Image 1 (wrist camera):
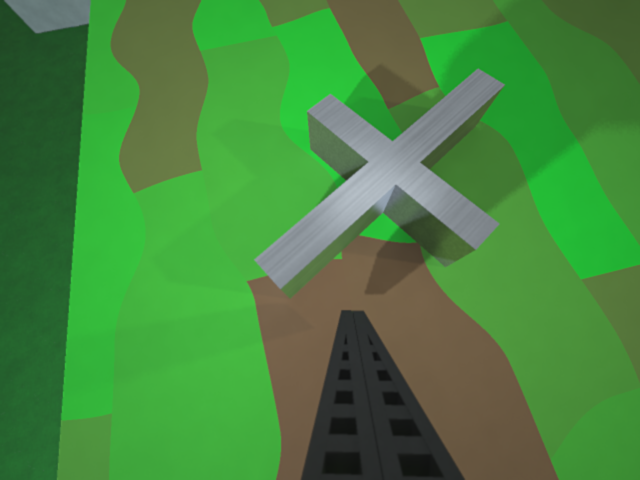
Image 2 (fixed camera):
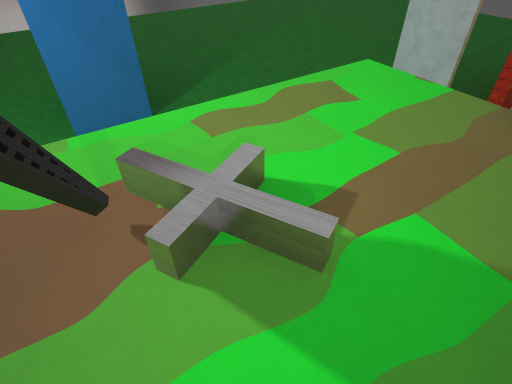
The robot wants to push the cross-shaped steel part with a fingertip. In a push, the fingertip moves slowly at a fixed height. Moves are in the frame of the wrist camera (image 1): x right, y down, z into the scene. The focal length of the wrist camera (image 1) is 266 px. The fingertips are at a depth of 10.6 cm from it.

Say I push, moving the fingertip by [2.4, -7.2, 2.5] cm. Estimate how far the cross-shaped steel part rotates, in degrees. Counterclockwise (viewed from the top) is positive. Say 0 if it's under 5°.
0
